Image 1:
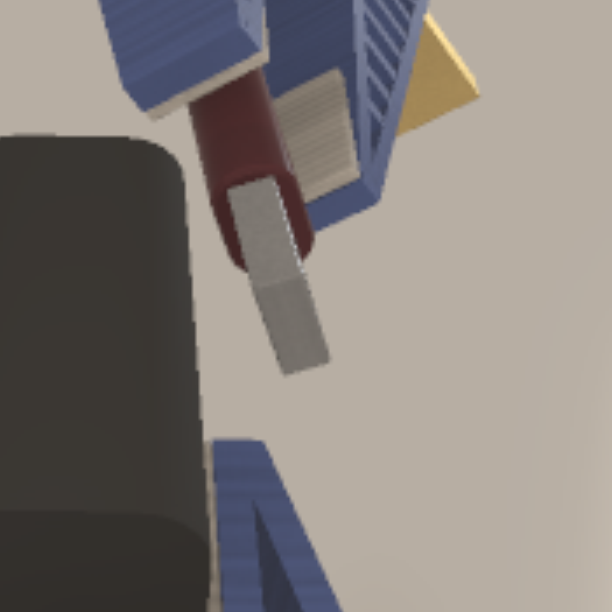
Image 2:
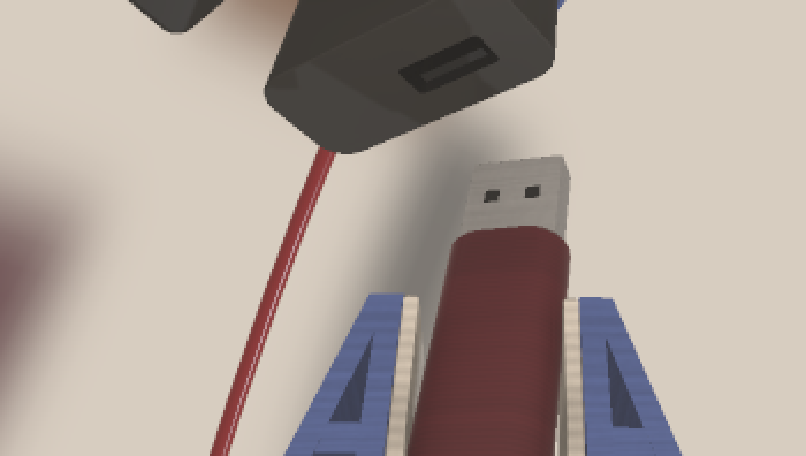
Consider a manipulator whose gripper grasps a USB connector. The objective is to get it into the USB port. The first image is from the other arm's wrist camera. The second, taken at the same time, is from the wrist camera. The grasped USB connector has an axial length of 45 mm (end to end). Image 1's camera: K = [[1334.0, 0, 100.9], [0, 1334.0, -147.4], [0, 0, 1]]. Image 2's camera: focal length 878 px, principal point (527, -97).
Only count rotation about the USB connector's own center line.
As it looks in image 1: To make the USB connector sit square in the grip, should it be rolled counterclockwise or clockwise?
counterclockwise
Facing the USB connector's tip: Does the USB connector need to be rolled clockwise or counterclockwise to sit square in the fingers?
counterclockwise
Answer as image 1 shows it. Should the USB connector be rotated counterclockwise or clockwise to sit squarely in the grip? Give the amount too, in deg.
counterclockwise, 17.9°
